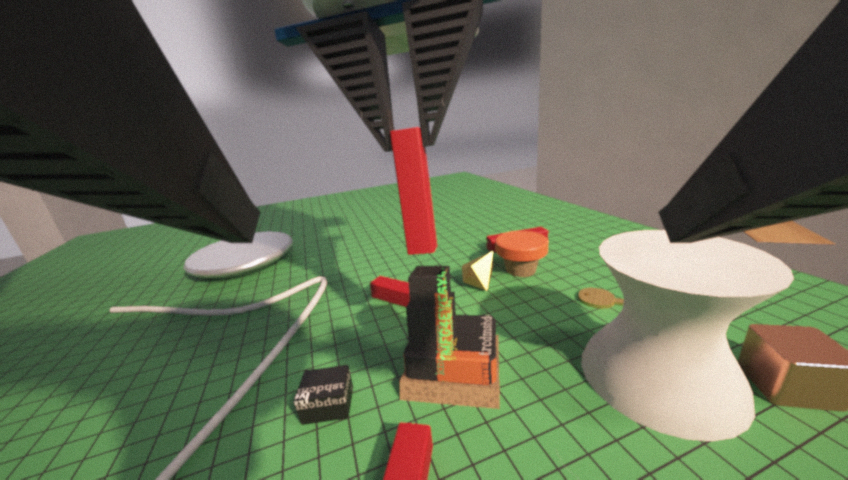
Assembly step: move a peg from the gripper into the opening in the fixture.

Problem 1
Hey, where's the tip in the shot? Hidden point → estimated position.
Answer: (422, 250)
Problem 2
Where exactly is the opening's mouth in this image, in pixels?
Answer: (429, 270)
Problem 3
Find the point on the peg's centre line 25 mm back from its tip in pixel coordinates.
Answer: (417, 206)
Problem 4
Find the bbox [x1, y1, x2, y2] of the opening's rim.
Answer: [412, 266, 445, 275]
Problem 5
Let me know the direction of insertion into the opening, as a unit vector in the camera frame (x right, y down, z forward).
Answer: [0.06, 0.97, 0.22]
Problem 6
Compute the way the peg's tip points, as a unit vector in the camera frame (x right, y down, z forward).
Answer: [0.13, 0.97, 0.22]
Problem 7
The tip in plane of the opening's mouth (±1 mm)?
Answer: no
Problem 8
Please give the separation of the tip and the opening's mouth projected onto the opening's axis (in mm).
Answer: 11.0
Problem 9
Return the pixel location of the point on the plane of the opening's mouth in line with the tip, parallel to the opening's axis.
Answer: (424, 269)
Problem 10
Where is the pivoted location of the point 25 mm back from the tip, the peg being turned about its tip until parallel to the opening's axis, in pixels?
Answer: (419, 206)
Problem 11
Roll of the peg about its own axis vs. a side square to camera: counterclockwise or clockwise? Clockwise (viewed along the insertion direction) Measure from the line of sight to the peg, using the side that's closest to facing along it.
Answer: clockwise
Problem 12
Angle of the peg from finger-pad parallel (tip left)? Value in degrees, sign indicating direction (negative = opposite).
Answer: 0
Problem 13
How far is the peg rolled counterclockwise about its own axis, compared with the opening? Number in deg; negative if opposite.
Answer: 2
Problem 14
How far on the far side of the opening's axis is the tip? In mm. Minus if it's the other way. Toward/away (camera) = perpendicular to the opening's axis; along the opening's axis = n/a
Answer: 3.2
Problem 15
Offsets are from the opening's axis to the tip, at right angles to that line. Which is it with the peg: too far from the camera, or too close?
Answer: Too far from the camera, 3.2 mm.
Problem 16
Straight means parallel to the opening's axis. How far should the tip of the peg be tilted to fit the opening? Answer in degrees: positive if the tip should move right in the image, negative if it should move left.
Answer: -4°
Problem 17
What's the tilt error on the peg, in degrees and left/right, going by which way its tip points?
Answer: 4° right
